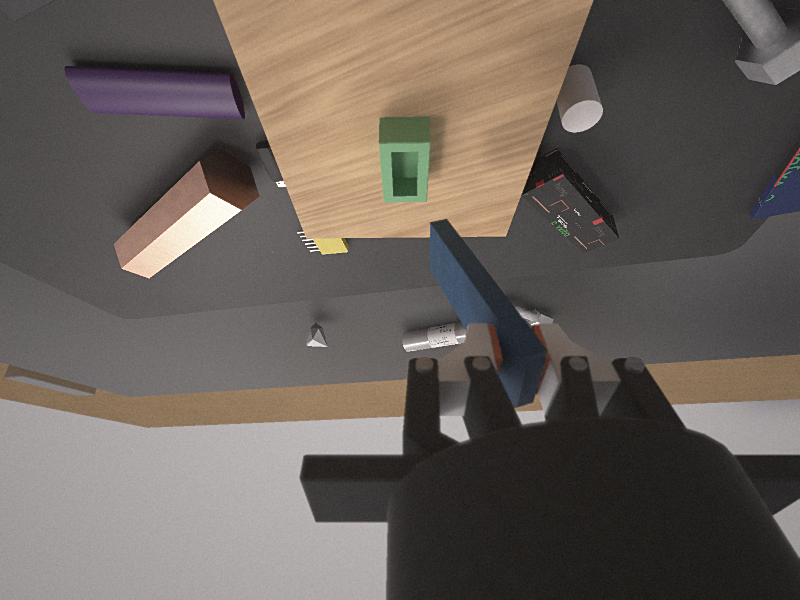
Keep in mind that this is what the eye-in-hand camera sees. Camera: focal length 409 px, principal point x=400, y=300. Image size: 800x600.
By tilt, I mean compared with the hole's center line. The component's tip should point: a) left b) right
b
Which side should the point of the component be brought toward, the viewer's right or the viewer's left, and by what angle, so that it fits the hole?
The viewer's right, 18°
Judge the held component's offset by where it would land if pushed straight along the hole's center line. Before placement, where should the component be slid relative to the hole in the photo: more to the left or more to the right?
It should be slid more to the left.
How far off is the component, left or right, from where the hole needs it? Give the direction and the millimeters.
13.1 mm right
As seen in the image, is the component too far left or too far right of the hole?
Too far right
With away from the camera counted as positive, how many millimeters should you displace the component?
-1.5 mm
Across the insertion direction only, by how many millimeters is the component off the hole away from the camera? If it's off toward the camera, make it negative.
+1.5 mm
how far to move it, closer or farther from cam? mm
closer, 1.5 mm
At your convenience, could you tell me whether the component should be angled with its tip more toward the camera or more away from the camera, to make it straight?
Toward
